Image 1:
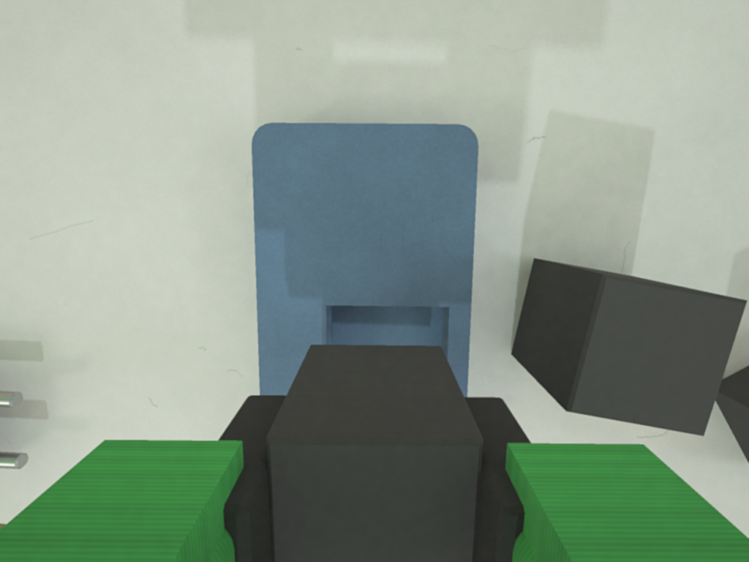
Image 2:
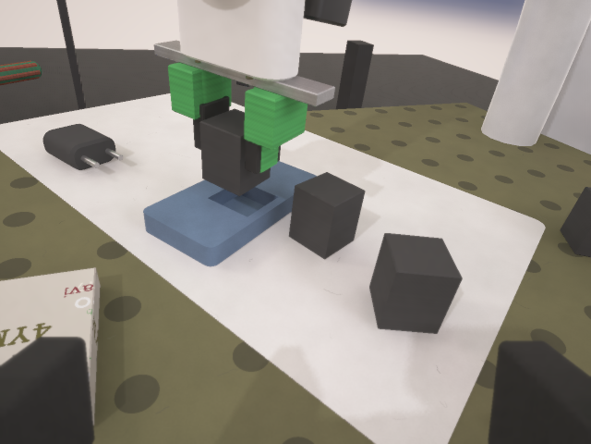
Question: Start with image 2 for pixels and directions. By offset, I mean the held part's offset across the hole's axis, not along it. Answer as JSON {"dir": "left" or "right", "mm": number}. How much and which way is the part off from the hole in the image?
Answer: {"dir": "left", "mm": 4.7}

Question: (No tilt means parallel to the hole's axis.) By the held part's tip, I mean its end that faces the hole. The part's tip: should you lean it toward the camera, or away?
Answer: toward

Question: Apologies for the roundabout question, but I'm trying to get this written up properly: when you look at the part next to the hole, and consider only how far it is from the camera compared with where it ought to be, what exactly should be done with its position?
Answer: Move it farther from the camera

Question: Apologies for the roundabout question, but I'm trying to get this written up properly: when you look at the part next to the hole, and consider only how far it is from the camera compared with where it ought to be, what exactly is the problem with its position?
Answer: It's too close to the camera

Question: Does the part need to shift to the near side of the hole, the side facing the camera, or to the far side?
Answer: far
